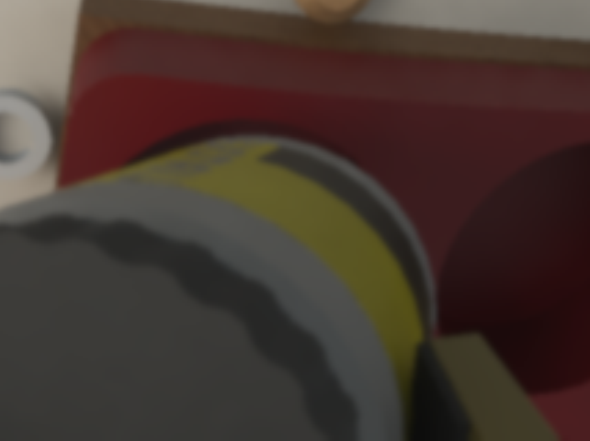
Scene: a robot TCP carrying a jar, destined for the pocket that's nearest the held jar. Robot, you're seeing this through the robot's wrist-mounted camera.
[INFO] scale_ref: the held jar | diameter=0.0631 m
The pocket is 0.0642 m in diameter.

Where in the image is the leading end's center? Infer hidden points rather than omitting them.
(254, 307)

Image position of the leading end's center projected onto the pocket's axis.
(252, 332)

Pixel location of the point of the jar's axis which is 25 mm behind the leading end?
(216, 348)

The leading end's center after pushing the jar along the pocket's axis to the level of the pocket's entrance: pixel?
(238, 241)

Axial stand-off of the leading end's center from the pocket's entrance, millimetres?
27.4 mm

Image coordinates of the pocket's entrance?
(236, 264)

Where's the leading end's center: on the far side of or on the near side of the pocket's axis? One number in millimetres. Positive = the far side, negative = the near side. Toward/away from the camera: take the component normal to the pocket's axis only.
-5.1

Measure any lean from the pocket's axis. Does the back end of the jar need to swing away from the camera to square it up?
Yes
